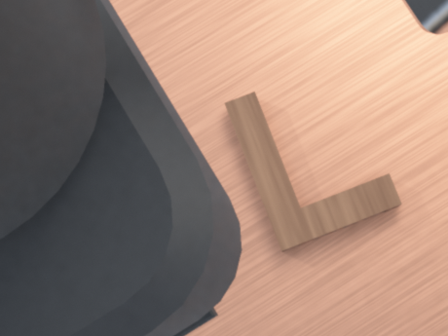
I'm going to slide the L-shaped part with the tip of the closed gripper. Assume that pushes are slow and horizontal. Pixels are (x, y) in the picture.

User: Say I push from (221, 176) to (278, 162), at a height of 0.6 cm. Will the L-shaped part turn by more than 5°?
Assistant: Yes.

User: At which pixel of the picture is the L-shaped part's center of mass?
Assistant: (299, 185)

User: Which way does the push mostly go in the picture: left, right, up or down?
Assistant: right
